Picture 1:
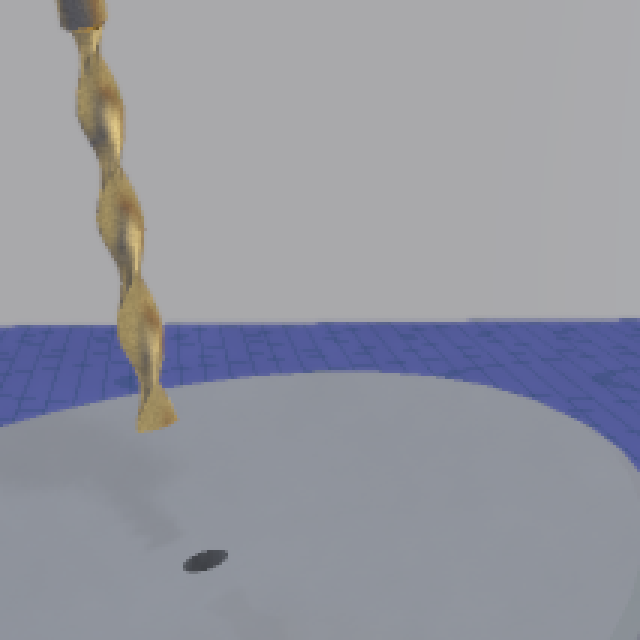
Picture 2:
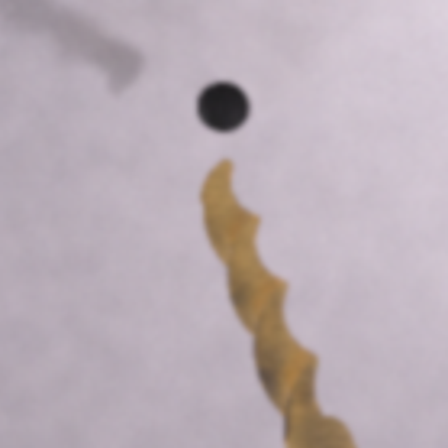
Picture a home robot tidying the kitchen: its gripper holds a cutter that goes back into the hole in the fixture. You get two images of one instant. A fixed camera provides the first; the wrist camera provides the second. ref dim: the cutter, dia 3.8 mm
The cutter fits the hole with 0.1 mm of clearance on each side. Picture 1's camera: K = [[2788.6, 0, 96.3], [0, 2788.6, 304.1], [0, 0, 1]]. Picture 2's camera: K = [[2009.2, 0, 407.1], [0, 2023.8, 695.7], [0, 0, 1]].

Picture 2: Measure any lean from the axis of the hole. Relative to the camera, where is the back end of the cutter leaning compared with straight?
Toward the camera
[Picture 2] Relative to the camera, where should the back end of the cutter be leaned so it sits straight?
Away from the camera
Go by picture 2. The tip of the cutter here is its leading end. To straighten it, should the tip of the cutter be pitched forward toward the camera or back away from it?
The tip should be pitched forward toward the camera.
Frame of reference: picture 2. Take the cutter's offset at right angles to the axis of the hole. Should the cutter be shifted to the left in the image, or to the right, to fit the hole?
It should be shifted to the right.
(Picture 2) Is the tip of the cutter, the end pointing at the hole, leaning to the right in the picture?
No
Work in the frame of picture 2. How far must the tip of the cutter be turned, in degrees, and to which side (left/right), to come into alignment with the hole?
8 degrees, right
